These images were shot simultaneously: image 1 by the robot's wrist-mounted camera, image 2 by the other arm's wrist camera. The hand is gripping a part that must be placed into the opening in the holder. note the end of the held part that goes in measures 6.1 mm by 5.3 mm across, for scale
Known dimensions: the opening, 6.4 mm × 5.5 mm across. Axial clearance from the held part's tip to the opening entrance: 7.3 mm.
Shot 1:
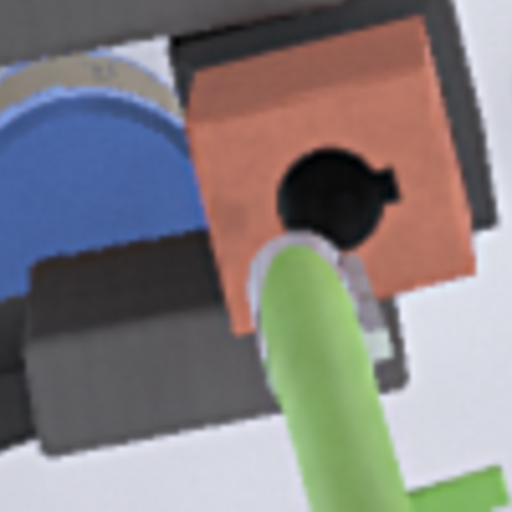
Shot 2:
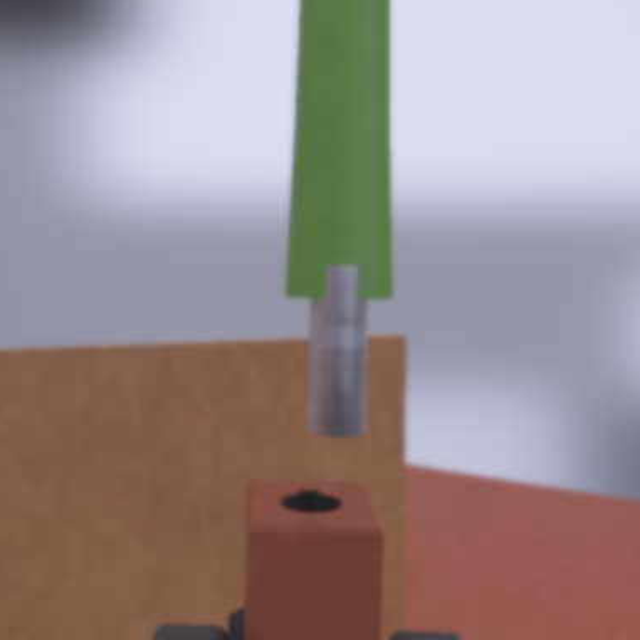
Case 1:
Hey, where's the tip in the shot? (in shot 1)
(297, 282)
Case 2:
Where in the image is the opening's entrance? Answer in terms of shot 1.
(330, 200)
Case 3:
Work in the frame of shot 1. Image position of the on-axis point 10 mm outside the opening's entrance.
(328, 250)
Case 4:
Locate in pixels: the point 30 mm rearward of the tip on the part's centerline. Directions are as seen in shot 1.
(346, 456)
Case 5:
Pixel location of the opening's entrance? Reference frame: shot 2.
(311, 502)
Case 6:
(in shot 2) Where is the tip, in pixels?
(336, 432)
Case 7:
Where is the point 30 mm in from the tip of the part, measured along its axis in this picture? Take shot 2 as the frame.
(342, 103)
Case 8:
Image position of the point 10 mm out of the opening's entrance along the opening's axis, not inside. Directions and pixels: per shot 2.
(314, 397)
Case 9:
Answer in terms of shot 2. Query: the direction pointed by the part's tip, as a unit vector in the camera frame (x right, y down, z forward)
[-0.02, 1.00, -0.01]
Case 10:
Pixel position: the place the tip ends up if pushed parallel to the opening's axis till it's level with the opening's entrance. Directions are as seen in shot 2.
(333, 510)
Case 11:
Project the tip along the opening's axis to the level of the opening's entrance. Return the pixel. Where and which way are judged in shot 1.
(299, 244)
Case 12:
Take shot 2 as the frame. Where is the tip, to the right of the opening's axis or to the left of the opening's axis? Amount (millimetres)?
Right, 2.1 mm
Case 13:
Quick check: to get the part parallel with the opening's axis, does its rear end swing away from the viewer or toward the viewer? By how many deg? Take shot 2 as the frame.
Toward, 5°
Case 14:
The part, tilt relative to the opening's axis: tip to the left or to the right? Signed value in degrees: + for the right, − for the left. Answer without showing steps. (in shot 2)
+1
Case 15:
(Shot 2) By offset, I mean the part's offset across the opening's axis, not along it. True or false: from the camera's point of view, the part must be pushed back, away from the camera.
True
